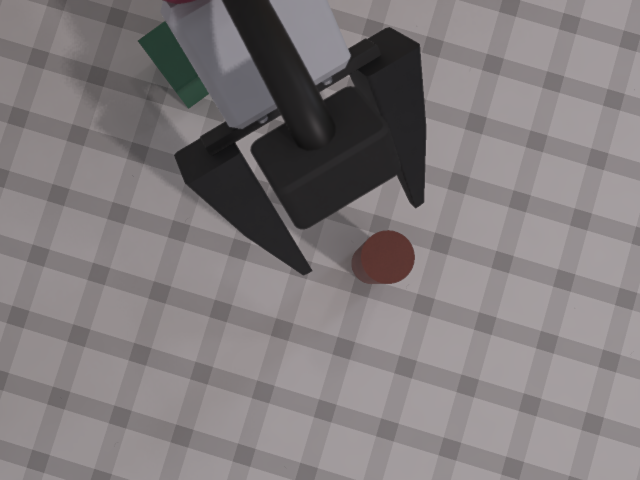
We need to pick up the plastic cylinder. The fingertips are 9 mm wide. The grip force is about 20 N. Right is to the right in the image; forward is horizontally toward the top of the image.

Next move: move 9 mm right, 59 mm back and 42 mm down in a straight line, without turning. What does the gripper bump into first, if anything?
The plastic cylinder
